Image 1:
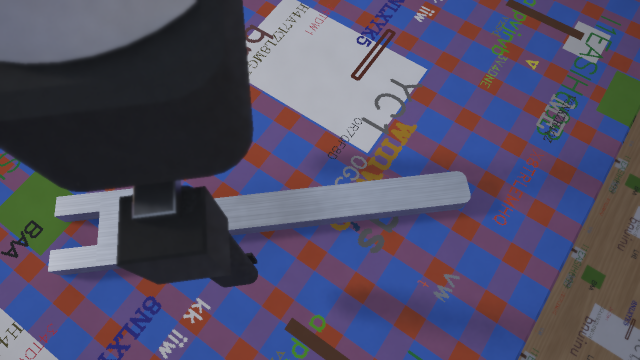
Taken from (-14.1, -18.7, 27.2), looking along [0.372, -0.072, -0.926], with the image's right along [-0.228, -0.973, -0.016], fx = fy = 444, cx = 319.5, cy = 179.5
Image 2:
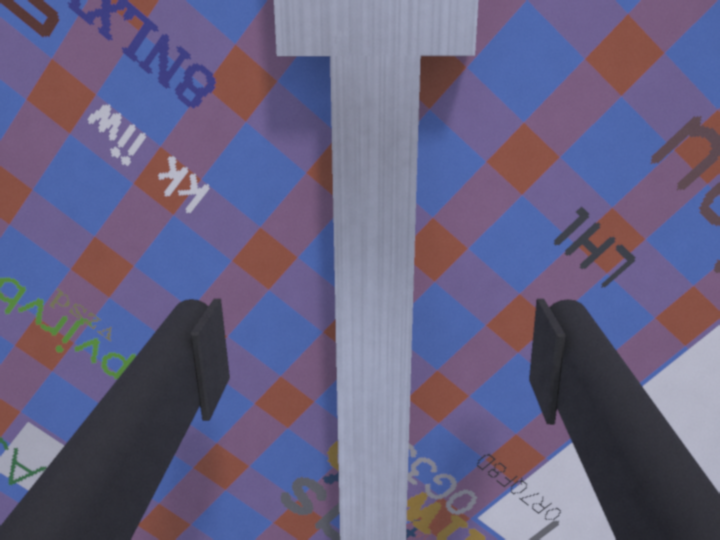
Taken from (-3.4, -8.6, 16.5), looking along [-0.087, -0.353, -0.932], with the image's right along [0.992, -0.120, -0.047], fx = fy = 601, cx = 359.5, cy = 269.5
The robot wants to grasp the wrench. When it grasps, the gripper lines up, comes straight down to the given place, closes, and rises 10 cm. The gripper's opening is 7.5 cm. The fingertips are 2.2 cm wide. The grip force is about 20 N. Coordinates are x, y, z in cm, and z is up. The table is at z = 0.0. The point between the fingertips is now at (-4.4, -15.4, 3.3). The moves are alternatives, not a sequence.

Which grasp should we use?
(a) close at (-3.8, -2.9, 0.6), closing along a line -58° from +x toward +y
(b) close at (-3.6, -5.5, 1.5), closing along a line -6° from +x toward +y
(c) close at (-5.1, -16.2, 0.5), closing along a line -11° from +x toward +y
(c)

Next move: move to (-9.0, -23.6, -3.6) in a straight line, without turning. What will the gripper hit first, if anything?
The table

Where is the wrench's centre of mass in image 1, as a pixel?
(245, 214)

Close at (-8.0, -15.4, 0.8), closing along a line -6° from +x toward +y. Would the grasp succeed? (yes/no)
no

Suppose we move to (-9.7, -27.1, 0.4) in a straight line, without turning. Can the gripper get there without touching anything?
No

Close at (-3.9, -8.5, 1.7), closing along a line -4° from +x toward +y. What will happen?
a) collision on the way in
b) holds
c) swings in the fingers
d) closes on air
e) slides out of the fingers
d

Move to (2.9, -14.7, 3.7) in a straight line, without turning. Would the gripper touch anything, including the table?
No.

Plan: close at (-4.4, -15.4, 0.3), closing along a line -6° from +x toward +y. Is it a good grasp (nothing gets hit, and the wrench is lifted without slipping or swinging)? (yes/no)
yes
